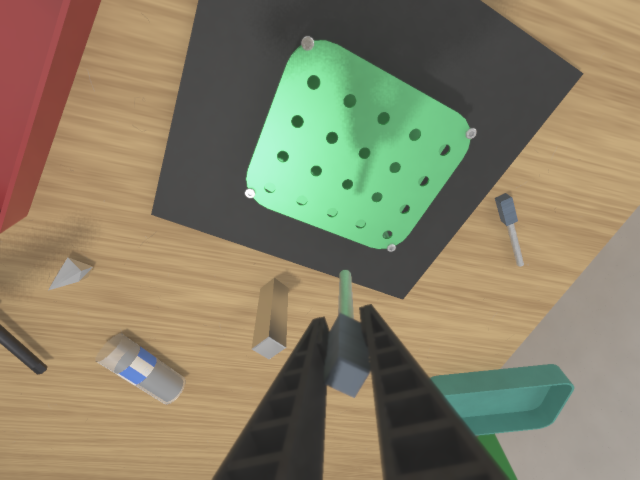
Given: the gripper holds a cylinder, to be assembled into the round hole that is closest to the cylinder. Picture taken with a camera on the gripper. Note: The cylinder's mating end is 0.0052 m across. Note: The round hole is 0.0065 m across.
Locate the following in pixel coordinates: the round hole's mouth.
[332, 212]
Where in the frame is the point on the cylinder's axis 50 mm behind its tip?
[346, 333]
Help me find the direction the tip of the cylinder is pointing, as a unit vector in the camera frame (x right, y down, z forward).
[0.07, -0.24, 0.97]
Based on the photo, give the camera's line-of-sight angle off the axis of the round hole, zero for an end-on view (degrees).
28 degrees
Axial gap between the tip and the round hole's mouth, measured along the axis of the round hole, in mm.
60 mm
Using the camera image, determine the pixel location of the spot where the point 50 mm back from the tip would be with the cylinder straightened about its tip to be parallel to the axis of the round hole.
[365, 375]
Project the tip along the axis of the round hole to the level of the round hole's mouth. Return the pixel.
[332, 212]
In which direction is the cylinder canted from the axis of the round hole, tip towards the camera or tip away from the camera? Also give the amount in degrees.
Away, 20 degrees
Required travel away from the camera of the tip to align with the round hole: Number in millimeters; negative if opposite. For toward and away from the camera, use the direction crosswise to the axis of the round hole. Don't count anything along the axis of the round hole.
0
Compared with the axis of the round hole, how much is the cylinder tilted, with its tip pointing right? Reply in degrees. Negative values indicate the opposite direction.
4
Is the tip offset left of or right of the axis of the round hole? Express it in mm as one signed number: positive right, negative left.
0
